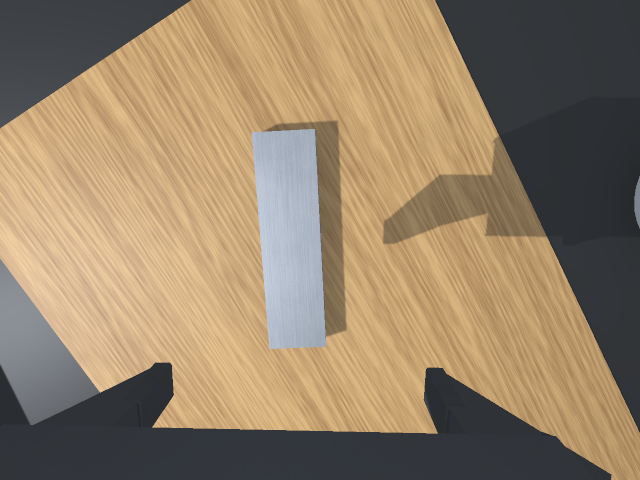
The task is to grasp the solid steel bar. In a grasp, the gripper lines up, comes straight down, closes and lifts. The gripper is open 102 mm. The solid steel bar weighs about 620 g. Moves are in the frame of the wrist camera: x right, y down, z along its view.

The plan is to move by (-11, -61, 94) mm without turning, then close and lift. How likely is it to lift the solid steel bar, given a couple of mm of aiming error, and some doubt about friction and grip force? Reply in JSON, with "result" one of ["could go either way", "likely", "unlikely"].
{"result": "likely"}
